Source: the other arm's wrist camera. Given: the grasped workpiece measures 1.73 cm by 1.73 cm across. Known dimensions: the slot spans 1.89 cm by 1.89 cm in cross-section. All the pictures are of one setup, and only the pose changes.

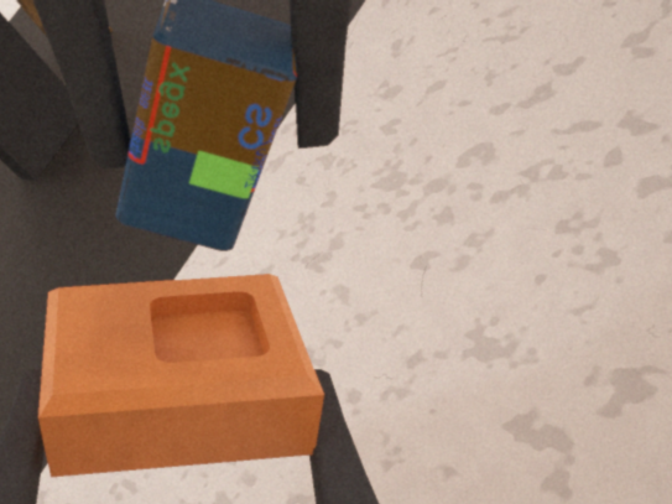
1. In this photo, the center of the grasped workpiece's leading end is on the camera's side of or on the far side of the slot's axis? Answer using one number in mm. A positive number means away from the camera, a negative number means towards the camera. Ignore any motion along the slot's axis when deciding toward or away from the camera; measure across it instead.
-2
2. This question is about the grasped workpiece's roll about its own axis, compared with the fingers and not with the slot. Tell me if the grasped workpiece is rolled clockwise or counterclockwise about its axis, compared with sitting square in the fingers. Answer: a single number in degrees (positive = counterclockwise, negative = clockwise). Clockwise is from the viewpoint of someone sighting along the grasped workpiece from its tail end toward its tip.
+1
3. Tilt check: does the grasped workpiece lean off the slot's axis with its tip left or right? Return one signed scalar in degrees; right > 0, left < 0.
-15
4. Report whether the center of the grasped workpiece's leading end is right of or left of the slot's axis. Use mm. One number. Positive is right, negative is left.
-4

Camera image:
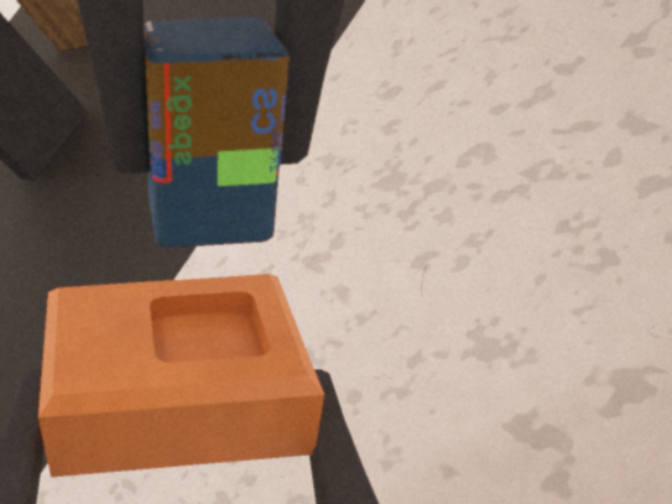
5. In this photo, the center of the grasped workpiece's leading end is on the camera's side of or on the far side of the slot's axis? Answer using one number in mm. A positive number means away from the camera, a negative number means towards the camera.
0
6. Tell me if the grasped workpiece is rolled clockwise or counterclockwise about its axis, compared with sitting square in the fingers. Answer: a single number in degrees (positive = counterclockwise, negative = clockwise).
0
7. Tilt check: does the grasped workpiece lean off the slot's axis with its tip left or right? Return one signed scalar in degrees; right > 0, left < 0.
0
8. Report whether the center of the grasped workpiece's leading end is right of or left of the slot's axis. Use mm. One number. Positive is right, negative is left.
0

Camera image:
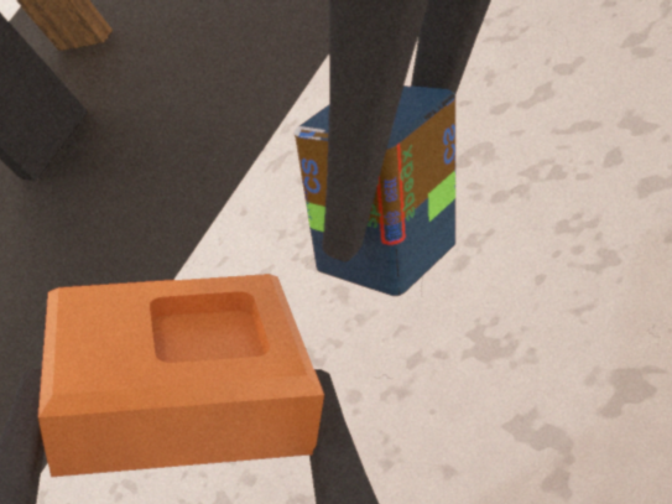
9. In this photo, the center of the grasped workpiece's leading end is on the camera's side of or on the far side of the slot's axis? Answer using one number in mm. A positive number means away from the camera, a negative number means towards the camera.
+11
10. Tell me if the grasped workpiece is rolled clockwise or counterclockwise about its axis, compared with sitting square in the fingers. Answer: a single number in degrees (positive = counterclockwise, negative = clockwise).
-11
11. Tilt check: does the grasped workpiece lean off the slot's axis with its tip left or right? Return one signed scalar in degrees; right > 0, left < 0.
+14
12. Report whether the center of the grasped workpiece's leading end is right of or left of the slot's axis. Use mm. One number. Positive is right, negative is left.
+28

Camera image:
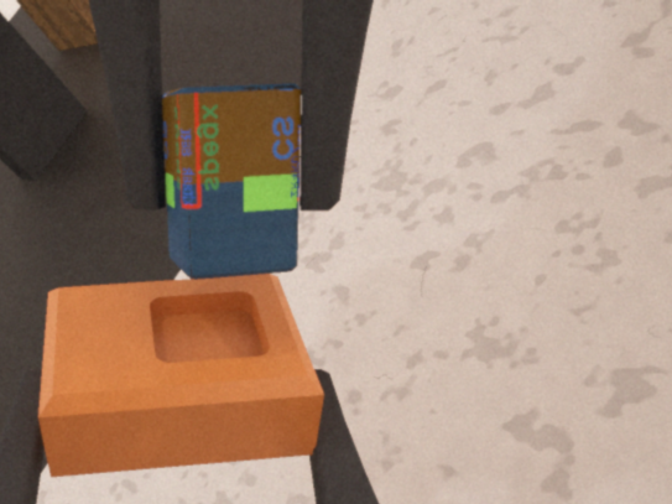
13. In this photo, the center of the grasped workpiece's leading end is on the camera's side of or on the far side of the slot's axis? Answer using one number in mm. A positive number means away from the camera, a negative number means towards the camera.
-1
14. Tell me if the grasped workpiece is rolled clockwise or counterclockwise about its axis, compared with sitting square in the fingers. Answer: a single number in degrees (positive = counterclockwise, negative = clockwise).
+32
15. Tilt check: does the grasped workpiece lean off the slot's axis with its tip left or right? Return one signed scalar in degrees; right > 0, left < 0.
+3
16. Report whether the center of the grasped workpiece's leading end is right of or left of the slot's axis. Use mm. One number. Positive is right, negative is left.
+4

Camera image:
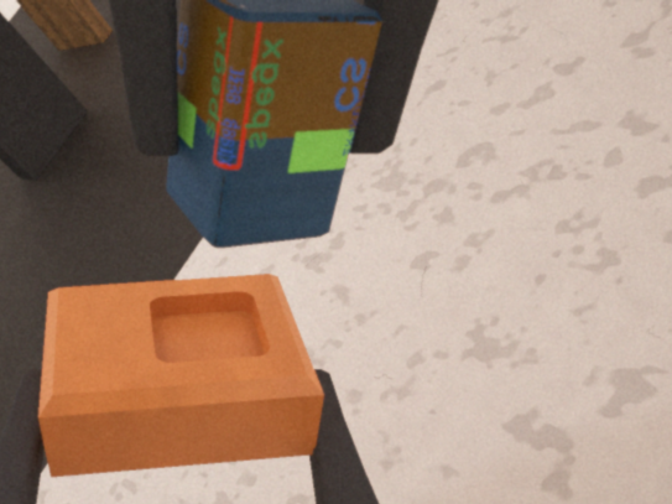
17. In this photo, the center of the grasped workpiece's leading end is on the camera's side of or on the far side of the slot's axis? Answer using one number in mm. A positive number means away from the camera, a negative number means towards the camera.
-11
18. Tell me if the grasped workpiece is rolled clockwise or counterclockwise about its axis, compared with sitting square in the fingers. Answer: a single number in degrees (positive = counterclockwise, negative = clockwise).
+22
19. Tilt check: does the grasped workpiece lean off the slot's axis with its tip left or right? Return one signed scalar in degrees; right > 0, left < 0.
-6
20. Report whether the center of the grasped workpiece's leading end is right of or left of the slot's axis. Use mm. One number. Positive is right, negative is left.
+5

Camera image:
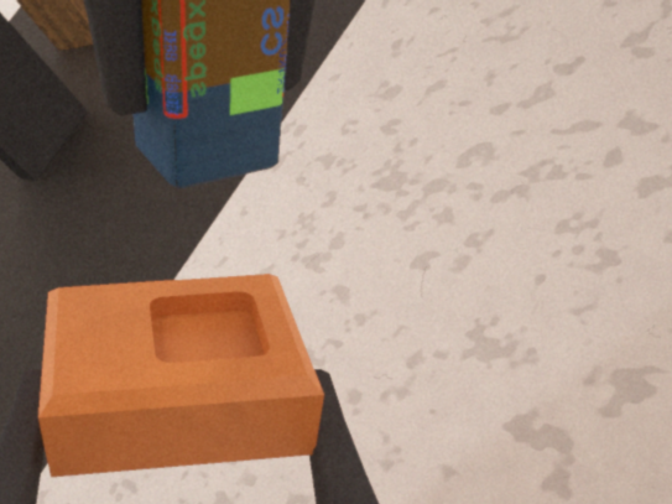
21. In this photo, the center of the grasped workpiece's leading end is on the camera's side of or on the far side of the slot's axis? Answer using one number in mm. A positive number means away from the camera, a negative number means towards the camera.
+6
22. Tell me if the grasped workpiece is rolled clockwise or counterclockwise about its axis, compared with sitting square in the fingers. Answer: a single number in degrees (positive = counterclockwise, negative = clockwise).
+5
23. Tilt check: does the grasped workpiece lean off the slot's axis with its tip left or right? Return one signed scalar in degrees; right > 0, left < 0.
+1
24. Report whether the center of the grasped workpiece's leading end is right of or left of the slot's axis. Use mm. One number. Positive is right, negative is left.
-1

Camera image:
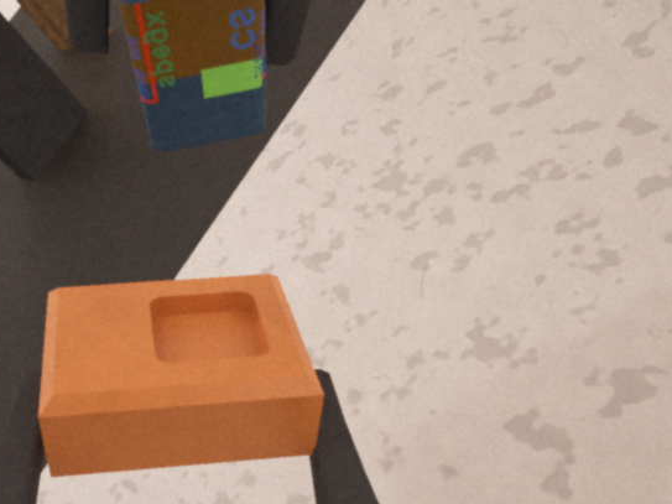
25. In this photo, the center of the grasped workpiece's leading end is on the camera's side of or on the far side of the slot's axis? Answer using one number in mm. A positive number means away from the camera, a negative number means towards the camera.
+12
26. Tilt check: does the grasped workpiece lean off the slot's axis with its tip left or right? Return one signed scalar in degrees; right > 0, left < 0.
+6
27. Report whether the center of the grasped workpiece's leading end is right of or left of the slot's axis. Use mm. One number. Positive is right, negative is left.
-1

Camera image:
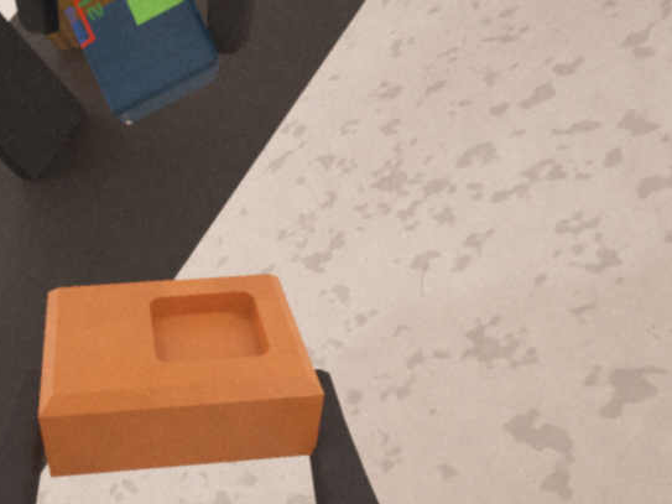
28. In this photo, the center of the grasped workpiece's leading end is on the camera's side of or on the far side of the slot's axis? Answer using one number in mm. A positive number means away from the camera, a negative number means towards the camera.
+14
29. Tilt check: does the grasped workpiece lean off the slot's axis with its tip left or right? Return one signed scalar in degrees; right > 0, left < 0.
+25
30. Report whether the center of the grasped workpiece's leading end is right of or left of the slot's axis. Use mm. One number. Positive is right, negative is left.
-6
